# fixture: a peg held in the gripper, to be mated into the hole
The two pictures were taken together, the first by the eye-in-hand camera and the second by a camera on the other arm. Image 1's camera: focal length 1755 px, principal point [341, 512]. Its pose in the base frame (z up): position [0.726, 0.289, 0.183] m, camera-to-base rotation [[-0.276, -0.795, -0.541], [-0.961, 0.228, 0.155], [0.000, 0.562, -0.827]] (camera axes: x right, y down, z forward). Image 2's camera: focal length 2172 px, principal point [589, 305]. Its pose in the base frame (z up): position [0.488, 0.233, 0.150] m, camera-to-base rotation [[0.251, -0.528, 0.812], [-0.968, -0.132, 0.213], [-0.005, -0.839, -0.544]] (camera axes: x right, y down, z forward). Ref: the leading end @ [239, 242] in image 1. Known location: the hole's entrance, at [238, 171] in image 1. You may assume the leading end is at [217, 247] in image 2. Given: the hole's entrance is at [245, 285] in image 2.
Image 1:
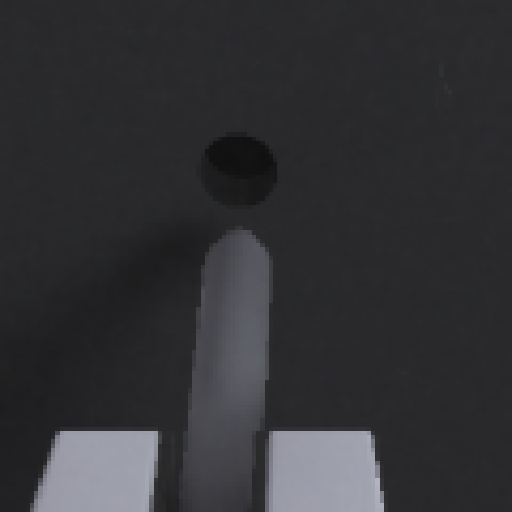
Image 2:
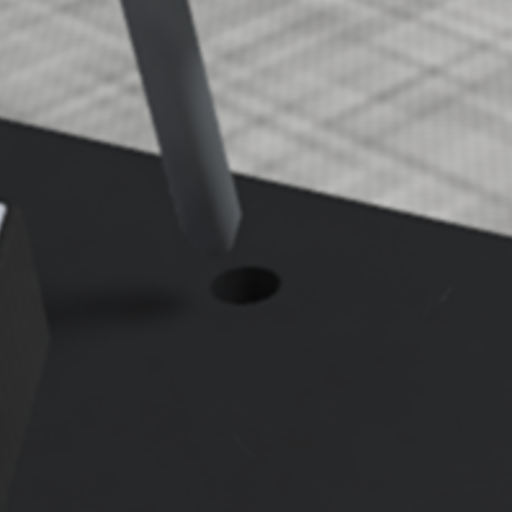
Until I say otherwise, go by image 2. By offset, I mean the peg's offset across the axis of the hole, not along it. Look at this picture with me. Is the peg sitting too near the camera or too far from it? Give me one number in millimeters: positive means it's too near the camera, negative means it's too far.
+3.3 mm
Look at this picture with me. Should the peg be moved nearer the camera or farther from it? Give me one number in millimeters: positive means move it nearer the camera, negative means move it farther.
-3.3 mm
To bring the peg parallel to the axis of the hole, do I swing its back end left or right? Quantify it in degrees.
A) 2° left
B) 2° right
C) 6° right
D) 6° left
C
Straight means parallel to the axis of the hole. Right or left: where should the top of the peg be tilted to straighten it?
right
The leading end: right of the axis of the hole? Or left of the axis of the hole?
left
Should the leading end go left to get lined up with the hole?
no
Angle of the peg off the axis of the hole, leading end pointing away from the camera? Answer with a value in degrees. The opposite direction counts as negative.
+7
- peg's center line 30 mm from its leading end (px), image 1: [222, 457]
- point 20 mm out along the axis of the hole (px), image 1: [226, 266]
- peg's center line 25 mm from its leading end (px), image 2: [164, 40]
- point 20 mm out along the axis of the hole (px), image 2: [227, 115]
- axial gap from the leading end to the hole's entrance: 6.9 mm
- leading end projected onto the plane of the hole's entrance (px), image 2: [223, 304]
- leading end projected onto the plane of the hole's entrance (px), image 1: [243, 211]
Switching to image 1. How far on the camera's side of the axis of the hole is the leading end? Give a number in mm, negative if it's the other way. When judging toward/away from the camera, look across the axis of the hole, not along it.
-4.0
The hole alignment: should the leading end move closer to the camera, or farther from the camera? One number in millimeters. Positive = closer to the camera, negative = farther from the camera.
+4.0
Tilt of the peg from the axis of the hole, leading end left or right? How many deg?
left, 1°
